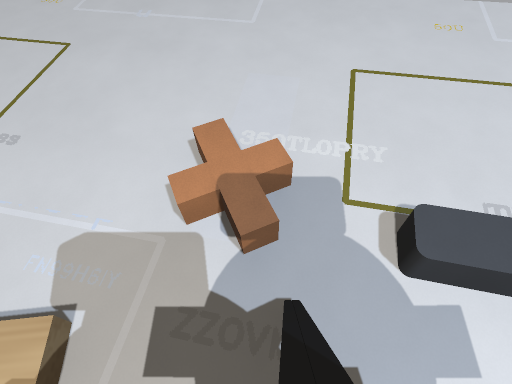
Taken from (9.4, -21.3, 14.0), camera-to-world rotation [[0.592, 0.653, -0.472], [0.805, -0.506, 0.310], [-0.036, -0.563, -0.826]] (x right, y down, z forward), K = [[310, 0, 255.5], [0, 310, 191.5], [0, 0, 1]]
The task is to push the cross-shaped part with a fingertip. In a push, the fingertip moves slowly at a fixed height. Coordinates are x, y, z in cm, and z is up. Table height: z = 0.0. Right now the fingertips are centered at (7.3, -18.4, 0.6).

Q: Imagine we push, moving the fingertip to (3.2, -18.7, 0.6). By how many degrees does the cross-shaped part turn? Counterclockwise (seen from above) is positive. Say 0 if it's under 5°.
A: -7

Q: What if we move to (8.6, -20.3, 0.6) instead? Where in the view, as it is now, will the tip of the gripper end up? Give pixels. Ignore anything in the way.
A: (277, 364)

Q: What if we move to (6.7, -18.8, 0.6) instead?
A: (277, 299)

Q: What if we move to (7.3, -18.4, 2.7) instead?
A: (295, 288)

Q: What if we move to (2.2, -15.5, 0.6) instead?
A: (271, 190)
